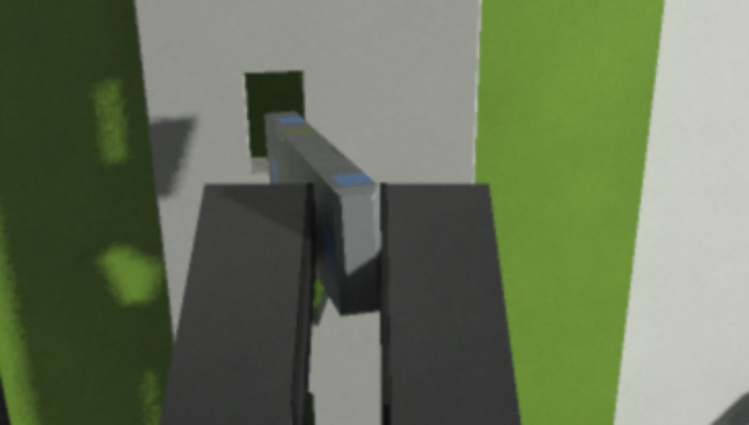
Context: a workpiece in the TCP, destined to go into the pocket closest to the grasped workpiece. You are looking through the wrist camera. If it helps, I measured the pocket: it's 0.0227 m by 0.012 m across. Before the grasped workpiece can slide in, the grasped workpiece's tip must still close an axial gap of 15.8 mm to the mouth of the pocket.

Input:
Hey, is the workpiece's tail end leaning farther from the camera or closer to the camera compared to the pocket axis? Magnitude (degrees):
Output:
Closer, 18 deg

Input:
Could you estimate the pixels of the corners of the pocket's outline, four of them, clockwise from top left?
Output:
[242, 73], [303, 70], [307, 170], [249, 173]

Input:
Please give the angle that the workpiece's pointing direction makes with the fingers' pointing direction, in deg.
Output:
32 deg

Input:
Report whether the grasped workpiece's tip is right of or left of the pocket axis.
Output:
Right

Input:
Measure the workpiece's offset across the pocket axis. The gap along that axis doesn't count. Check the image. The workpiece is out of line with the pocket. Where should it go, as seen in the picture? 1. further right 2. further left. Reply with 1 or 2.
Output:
2

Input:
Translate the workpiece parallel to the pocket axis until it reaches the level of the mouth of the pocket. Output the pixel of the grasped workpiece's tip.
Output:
[280, 118]

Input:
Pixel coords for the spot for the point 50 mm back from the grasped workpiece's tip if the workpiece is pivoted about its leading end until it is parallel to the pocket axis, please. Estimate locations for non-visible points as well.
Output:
[287, 312]

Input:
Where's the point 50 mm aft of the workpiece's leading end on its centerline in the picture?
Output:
[329, 213]

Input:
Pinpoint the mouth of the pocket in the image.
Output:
[276, 123]

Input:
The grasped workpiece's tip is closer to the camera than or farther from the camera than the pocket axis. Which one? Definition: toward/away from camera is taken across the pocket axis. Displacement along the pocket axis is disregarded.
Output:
Closer

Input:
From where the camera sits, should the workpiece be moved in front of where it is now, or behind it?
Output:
behind

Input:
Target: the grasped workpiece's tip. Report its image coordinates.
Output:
[282, 154]

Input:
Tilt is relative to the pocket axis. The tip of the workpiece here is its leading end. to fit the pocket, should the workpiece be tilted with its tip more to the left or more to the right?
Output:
right

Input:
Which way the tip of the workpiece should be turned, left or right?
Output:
It should be turned to the right.

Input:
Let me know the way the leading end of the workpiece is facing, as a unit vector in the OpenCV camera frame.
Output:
[-0.22, -0.15, 0.97]
